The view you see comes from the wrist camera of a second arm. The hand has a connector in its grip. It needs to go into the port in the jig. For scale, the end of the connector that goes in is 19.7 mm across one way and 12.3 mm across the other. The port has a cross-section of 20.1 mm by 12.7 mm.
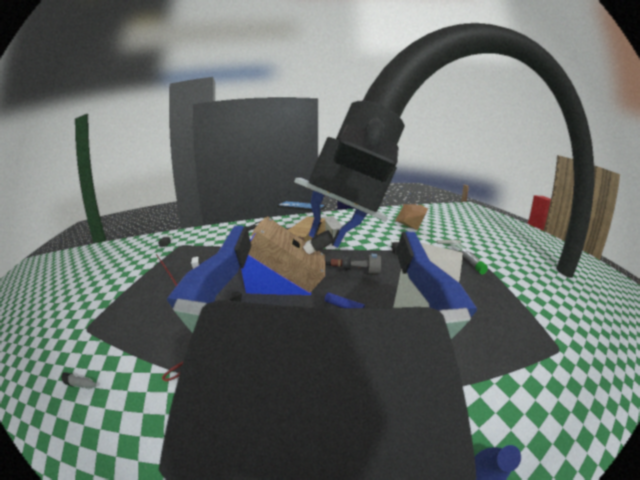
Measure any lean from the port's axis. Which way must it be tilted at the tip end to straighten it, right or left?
right

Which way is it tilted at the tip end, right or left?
left

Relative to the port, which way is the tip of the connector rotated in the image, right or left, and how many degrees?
Left, 21.1 degrees

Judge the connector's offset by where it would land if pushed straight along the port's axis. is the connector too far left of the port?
no

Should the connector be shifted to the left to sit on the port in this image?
Yes
